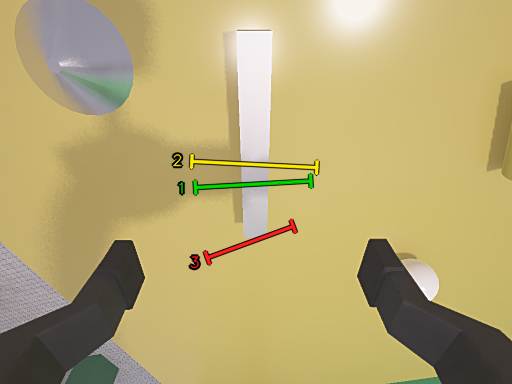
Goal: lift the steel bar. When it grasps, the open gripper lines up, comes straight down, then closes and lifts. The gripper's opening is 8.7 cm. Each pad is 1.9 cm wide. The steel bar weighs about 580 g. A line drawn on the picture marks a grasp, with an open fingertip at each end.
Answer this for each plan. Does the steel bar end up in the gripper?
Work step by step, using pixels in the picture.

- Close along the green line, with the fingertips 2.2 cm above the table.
Open fingertips: (195, 187) and (310, 180)
Way in: clear.
The fingers overlap it by 0.3 cm from their tips.
Width at the pads: 2.0 cm
Once gripped, the pads press on it head-on.
Weight: about 580 g
Center of mass: (254, 150), 2.3 cm horizontally from the middle of where it's gripped
The pads can hold that.
Answer: Yes.
